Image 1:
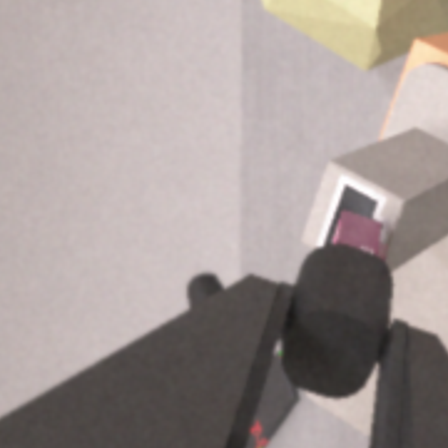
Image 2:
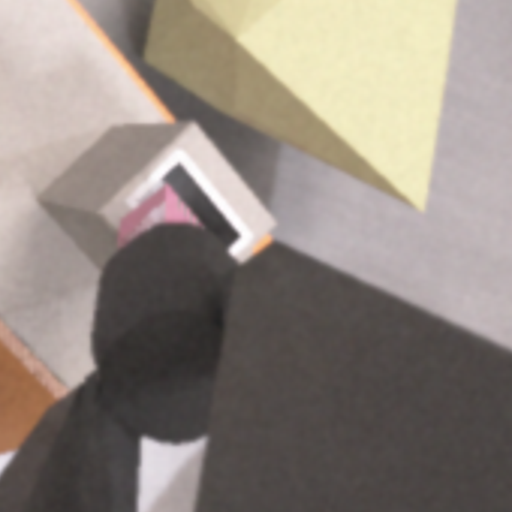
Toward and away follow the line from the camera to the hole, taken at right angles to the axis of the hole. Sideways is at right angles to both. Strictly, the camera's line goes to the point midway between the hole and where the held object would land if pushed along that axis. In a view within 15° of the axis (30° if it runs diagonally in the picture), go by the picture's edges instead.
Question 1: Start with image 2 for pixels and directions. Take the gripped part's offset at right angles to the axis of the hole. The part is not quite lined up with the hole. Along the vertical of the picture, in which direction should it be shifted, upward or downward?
Upward
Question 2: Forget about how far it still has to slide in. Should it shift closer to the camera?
No
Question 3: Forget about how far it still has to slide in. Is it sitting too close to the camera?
Yes
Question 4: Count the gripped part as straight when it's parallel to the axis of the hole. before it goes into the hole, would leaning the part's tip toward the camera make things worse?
no
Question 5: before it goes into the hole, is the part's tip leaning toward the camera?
no
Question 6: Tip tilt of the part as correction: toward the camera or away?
As correction, the tip should be tilted 14.0° toward the camera.
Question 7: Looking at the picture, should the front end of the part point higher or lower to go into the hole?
lower
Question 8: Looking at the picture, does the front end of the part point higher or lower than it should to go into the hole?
higher
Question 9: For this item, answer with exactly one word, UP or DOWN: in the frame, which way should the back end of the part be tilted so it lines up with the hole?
UP
